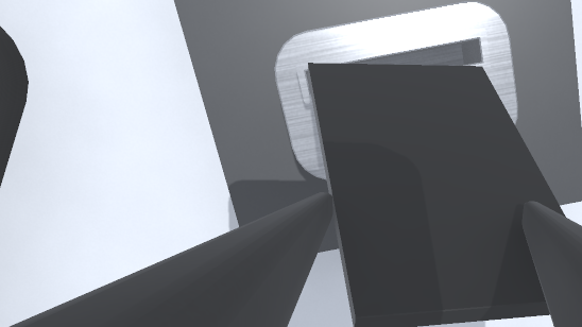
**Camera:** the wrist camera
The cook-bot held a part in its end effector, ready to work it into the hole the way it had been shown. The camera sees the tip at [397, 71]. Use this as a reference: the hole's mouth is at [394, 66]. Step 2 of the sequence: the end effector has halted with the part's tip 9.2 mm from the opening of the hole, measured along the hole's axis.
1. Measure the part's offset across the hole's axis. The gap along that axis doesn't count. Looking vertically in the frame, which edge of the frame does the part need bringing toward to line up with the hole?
The top edge

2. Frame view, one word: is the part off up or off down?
down

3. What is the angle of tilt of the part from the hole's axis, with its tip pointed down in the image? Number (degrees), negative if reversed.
-29

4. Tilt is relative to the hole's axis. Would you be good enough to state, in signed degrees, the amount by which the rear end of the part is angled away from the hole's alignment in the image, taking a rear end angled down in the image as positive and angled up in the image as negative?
+29°

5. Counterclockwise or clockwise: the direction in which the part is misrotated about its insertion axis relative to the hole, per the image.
clockwise

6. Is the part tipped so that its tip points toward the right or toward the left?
Its tip points toward the left.

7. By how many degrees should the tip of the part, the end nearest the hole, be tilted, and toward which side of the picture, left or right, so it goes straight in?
8° to the right
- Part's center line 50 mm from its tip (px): [441, 190]
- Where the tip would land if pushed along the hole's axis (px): [395, 71]
